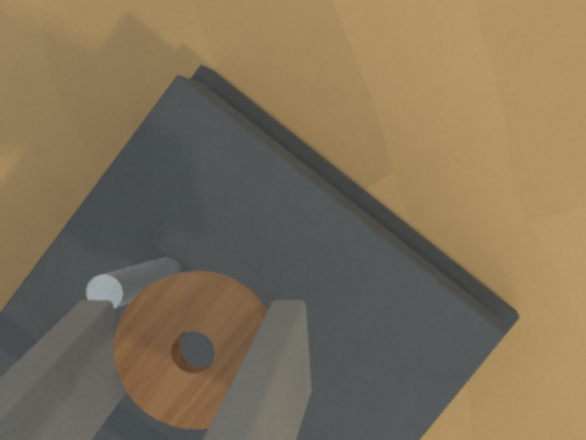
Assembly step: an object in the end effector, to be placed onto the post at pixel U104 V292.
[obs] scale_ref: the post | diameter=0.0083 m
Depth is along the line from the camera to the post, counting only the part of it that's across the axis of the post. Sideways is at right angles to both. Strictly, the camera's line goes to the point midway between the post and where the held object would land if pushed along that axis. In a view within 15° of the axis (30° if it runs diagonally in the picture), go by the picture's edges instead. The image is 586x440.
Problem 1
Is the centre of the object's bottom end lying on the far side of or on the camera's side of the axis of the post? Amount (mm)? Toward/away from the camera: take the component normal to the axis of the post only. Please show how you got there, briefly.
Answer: Leading end at [201, 346], post at [104, 292]
Gap along the axis ≈ 9.2 mm
Pushed straight on, it lands at [213, 338]
Its miss has a component of 75.6 px towards the camera
Scale that way ≈ 4.32 px/mm
Offset = 75.6 / 4.32 = 17.5 mm
So: Camera's side, 17.5 mm
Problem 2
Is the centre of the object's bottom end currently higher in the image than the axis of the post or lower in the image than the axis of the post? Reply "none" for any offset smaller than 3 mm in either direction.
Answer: Lower
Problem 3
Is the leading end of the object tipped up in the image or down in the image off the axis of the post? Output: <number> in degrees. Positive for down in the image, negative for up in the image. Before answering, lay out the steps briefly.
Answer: Leading end at [201, 346]
10 mm back along its center line: [186, 356]
If it were straight, that would be at [186, 356]
The difference has a component of 0.0 px up in the image
At about 4.88 px/mm, that's 0.0 / 4.88 = 0.0 mm
Its tail end leans asin(0.0 / 10) = 0° that way
So: 0
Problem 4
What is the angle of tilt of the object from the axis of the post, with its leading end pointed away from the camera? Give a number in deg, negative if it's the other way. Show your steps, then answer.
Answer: Leading end at [201, 346]
10 mm back along its center line: [186, 356]
If it were straight, that would be at [186, 356]
The difference has a component of 0.0 px away from the camera
At about 4.8 px/mm, that's 0.0 / 4.8 = 0.0 mm
Its tail end leans asin(0.0 / 10) = 0° that way
So: 0
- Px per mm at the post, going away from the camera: 4.3
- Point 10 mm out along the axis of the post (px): [85, 299]
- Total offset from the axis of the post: 26.5 mm
